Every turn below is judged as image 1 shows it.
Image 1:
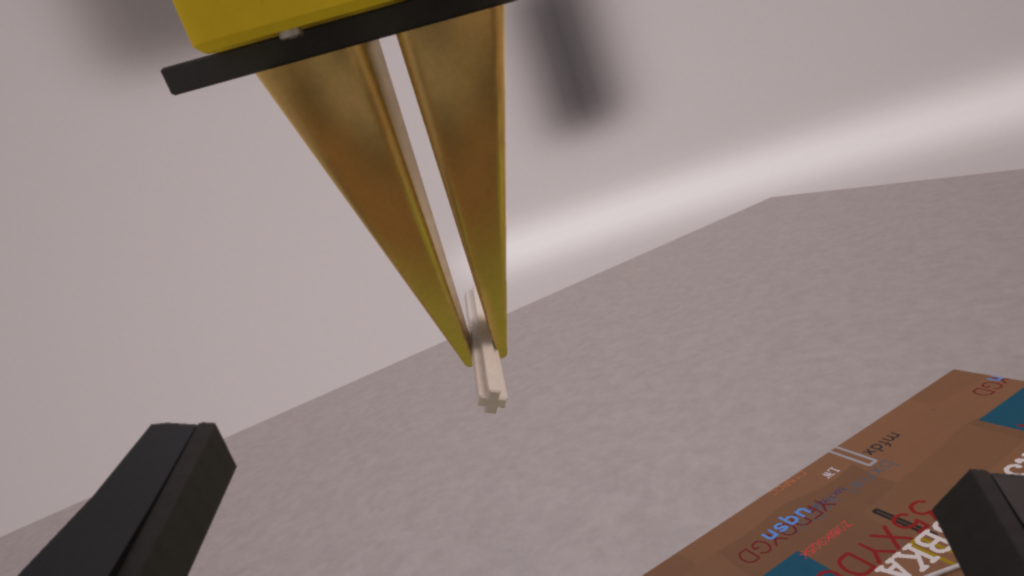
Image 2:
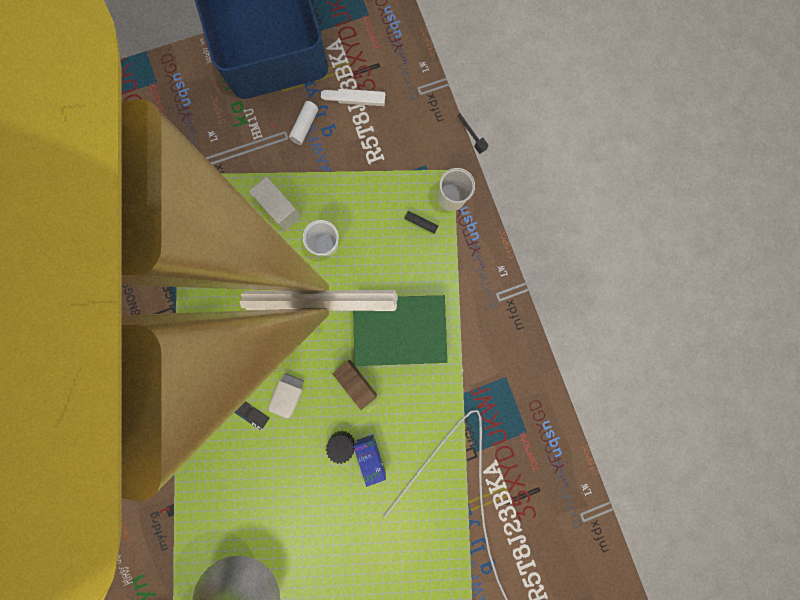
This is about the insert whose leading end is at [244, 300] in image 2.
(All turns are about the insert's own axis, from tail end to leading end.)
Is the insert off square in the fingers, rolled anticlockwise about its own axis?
no

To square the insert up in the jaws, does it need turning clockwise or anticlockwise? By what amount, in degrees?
26° anticlockwise
